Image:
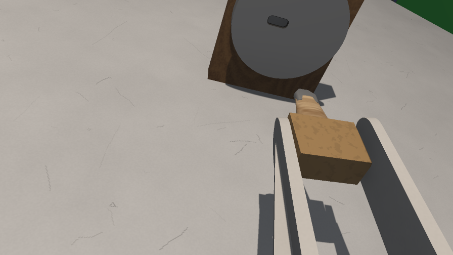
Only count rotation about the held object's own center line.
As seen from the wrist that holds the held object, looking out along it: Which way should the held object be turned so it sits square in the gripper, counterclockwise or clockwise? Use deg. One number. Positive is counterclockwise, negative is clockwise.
+13

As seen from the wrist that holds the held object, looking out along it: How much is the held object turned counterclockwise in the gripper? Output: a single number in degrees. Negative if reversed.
-13

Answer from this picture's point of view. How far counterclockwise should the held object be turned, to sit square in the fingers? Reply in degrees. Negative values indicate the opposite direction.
+13

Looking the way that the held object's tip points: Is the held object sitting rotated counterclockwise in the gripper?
No

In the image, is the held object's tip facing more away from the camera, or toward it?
Away
